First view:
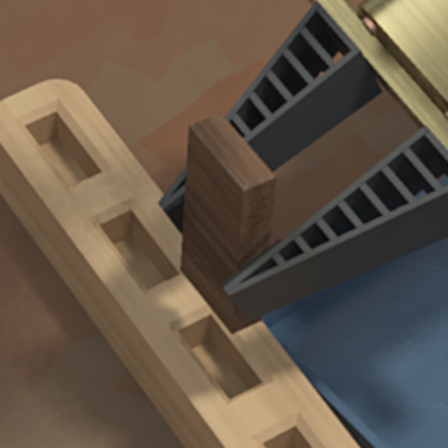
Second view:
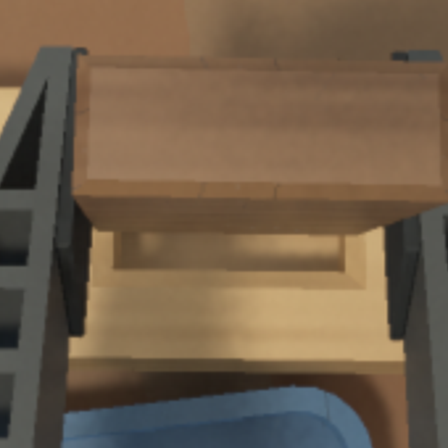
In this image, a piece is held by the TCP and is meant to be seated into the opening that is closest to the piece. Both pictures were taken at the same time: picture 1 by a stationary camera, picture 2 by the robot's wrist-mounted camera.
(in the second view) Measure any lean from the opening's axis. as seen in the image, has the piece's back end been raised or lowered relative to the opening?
it's been lowered.
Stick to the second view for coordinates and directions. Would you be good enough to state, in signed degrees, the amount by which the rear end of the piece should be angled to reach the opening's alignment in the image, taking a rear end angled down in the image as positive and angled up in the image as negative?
-5.0°
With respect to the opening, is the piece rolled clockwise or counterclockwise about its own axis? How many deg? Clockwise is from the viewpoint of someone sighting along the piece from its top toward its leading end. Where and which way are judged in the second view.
0.0°
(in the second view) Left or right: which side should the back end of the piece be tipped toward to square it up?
Left
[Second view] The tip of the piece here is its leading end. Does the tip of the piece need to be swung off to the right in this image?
Yes.
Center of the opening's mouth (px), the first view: [220, 351]
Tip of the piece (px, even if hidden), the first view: [220, 297]
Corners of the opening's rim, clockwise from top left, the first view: [177, 326], [210, 309], [263, 378], [229, 395]
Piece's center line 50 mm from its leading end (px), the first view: [232, 153]
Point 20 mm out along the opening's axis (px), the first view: [220, 304]
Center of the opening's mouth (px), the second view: [229, 221]
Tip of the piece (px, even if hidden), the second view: [227, 186]
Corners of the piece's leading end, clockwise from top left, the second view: [110, 146], [345, 150], [345, 226], [108, 222]
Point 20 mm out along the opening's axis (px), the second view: [228, 191]
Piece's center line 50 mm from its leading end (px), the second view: [263, 128]
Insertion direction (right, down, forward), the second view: [0.00, 0.34, 0.94]
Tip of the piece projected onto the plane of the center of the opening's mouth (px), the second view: [228, 221]
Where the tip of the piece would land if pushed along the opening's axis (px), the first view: [220, 352]
